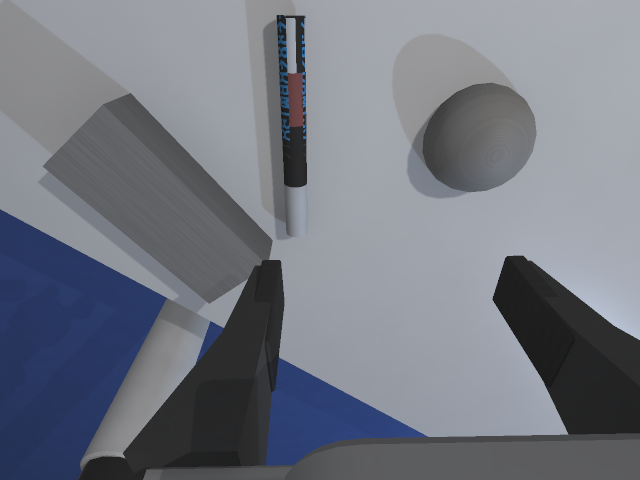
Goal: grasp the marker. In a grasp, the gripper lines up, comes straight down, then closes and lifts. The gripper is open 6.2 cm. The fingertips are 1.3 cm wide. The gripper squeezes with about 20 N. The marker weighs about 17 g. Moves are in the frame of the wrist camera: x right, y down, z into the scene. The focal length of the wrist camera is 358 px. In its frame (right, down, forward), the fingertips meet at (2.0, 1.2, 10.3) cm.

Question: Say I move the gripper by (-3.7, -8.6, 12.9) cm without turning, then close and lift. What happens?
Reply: It's held firmly, and lifts cleanly.

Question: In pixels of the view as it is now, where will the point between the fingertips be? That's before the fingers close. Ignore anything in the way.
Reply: (294, 124)

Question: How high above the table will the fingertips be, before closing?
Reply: 0.7 cm

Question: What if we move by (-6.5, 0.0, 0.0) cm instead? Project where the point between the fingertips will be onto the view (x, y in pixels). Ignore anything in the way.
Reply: (165, 280)

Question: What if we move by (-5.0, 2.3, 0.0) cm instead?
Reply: (219, 359)
